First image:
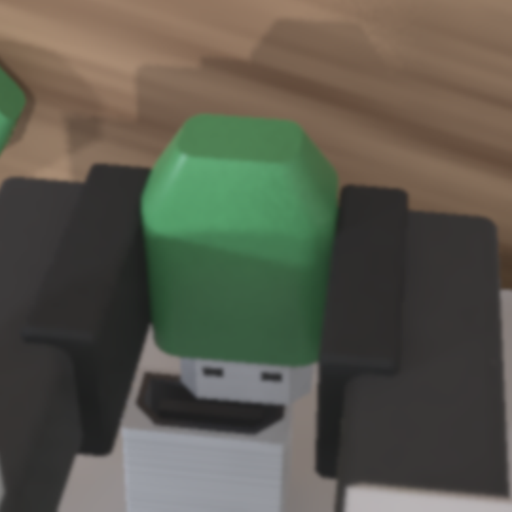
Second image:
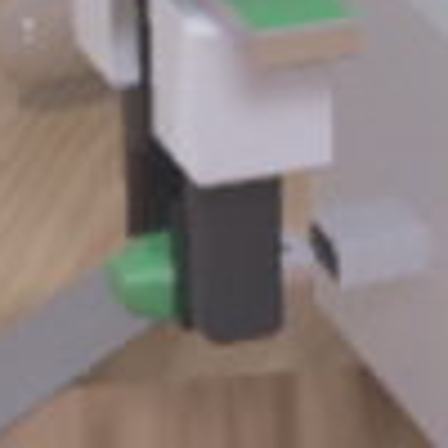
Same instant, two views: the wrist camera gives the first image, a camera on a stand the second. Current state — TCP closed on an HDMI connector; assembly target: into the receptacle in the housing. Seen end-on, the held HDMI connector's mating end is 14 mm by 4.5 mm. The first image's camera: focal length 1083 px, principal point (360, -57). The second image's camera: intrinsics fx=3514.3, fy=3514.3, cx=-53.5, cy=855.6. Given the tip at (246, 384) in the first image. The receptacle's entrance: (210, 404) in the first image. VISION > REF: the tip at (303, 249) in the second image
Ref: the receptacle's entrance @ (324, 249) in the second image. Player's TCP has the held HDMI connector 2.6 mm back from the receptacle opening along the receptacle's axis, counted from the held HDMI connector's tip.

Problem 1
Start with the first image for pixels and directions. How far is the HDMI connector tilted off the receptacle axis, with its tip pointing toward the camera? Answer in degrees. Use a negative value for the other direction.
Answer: 0
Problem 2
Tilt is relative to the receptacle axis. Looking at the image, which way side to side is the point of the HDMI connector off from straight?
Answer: Right
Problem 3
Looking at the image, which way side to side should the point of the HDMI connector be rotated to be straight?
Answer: Left
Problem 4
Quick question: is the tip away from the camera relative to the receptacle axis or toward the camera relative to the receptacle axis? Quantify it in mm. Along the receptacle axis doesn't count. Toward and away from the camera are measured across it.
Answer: 0 mm
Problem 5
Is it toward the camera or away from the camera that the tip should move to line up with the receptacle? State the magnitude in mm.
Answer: 0 mm
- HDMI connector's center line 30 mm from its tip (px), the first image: (241, 166)
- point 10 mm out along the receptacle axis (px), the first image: (210, 338)
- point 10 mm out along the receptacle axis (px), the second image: (267, 260)
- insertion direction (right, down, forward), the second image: [0.97, -0.20, 0.13]
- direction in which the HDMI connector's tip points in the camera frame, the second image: [0.96, -0.22, 0.16]
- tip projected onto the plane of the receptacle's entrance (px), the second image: (317, 246)
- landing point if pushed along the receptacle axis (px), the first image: (246, 400)
